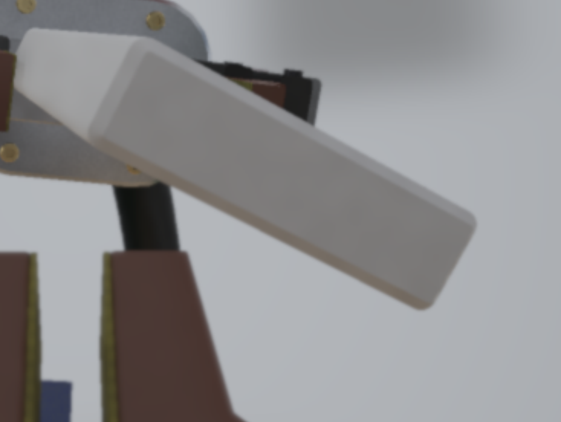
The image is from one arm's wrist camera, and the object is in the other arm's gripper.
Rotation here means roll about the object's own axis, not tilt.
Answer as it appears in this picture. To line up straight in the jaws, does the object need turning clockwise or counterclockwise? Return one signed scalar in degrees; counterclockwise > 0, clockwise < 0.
20
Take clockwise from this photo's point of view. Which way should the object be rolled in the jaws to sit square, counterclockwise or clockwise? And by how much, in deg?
20° counterclockwise
